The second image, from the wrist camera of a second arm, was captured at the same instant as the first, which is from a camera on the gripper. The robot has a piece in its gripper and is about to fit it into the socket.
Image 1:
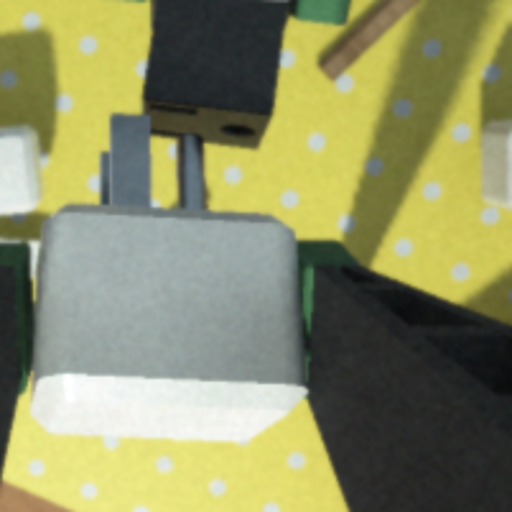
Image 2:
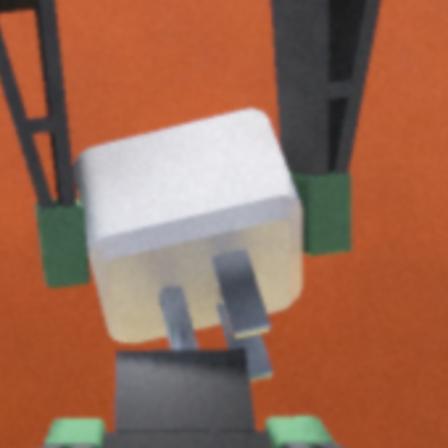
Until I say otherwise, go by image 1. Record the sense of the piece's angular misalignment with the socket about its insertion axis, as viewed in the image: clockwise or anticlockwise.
clockwise
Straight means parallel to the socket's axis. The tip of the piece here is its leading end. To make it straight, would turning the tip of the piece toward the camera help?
Yes
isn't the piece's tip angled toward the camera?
no
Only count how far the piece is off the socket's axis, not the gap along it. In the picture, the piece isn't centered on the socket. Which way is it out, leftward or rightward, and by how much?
Leftward, 8 mm
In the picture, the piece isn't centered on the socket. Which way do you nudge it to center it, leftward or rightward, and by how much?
Rightward, 8 mm
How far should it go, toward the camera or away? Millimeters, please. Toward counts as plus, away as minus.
-3 mm
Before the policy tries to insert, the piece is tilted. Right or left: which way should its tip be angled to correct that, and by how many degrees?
Right, 9 degrees
